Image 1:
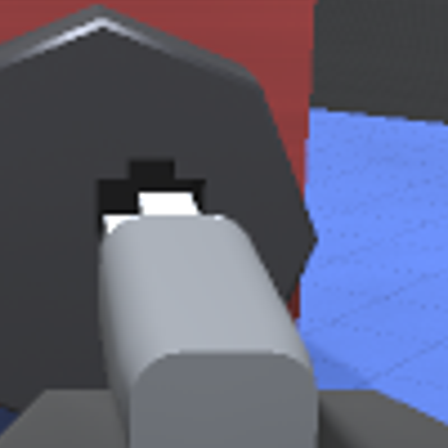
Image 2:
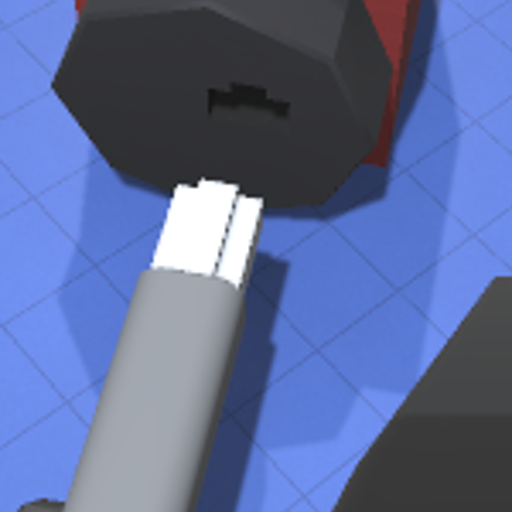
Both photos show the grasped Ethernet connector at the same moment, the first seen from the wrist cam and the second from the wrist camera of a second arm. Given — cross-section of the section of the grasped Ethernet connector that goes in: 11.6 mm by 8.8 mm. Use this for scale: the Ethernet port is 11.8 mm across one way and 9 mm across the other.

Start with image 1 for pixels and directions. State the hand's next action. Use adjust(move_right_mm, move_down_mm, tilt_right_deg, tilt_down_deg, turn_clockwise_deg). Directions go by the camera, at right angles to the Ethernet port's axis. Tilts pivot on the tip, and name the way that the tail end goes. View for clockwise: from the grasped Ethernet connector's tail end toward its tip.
adjust(0.0, 0.0, 0, 0, 0)
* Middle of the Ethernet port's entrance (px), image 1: (150, 209)
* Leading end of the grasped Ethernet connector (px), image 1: (162, 246)
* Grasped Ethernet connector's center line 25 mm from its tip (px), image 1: (184, 317)
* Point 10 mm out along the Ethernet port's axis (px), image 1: (156, 230)
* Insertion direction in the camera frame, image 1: [0.00, -0.30, 0.95]
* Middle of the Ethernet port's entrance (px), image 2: (248, 110)
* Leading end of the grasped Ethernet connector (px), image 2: (220, 205)
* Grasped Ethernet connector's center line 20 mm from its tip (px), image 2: (184, 330)
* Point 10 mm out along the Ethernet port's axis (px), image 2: (232, 165)
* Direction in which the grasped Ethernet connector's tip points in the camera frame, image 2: [0.15, -0.81, 0.56]
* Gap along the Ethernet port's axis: 0.017 m
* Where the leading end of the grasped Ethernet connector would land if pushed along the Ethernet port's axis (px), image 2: (248, 110)
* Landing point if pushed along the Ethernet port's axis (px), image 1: (150, 209)

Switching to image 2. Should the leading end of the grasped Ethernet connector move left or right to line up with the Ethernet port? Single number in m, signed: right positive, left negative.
0.000
